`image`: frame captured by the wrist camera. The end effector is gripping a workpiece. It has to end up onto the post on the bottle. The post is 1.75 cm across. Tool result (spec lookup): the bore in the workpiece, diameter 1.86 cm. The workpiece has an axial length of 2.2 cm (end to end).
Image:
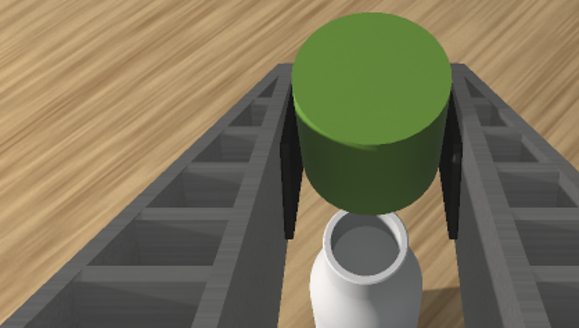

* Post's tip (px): [365, 241]
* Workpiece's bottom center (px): [371, 151]
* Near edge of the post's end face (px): [365, 283]
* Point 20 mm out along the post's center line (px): [365, 197]
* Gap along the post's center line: 39.6 mm
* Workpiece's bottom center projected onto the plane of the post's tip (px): [370, 247]
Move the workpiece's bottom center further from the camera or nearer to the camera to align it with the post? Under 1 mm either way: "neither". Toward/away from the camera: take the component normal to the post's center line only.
Further
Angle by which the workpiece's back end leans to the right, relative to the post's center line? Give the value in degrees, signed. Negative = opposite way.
0
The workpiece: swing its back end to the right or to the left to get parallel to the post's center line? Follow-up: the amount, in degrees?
0°
